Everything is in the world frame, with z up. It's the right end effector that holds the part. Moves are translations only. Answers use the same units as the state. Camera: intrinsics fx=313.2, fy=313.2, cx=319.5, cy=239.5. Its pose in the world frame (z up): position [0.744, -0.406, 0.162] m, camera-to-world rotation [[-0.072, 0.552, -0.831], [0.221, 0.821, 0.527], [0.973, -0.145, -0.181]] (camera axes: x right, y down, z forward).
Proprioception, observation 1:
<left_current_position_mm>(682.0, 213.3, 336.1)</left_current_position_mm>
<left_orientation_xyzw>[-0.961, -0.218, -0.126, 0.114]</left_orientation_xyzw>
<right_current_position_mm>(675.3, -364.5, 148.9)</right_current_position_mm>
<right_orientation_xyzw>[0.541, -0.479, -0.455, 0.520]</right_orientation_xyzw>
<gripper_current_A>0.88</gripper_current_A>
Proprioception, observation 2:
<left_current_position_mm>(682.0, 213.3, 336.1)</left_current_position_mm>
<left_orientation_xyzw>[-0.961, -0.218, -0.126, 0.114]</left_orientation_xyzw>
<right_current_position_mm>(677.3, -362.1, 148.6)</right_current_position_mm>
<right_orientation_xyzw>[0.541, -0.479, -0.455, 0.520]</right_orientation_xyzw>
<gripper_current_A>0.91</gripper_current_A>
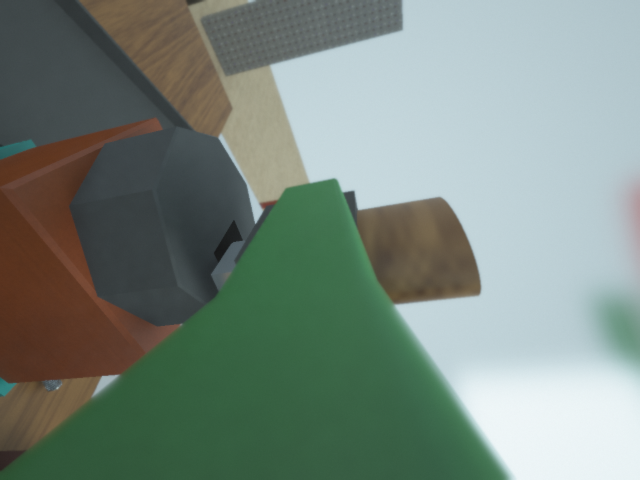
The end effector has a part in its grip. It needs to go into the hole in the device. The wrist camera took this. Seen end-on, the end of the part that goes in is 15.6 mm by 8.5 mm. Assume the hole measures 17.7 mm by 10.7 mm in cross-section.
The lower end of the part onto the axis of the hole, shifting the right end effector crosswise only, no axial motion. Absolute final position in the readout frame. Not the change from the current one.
(667.8, -362.5, 148.6)
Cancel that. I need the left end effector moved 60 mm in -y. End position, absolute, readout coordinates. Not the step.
(682.0, 153.3, 336.1)
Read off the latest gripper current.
0.91 A
